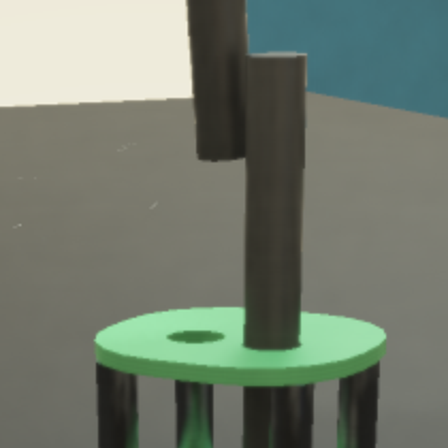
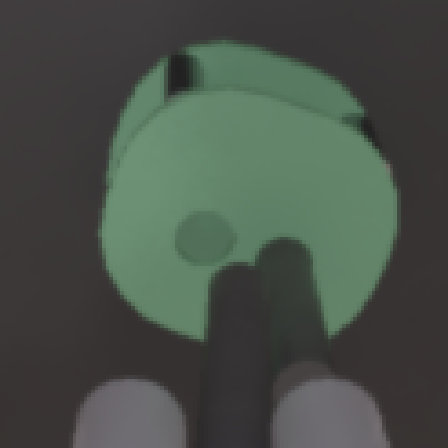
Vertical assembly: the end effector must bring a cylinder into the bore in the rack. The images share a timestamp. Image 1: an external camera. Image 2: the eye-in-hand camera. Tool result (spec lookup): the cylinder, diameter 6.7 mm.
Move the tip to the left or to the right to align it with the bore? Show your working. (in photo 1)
Tip at x=225, y=155, bore at x=196, y=336
Gap along the axis ≈ 20.4 mm
Pushed straight in, it lands at x=225, y=332
Its miss has a component of 29.0 px to the right
Scale that way ≈ 8.16 px/mm
Offset = 29.0 / 8.16 = 3.6 mm
Final answer: Left
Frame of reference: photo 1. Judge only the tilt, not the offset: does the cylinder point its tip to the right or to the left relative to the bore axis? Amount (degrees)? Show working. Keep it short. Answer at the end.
Tip at x=225, y=155
10 mm back along its center line: x=219, y=62
If it were straight, that would be at x=226, y=61
The difference has a component of 6.3 px to the left
At about 8.76 px/mm, that's 6.3 / 8.76 = 0.7 mm
Its rear end leans asin(0.7 / 10) = 4° that way, so its tip points to the right
Final answer: Right, 4°
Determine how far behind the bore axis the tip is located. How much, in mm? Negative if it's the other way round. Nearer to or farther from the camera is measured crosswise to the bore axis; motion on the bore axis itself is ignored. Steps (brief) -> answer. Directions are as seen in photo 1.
Photo 1: tip at x=225, y=155, bore at x=196, y=336
Photo 2: tip at x=239, y=290, bore at x=204, y=238
Let g be the gap along the axis, d the offset away from photo 1's camera, and s the offset to the right in photo 1
s ≈ 3.6 mm
In photo 1 it looks 20.4 mm out along the axis: 0.98 g + 0.21 d = 20.4
In photo 2 it looks 5.6 mm out along the axis: 0.38 g - 0.92 d - 0.07 s = 5.6
Solving: g = 20.4 mm, d = 2.1 mm
Final answer: 2.1
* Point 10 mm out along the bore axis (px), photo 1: x=195, y=251
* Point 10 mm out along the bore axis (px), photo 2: x=206, y=273
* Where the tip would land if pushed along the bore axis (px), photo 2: x=231, y=218
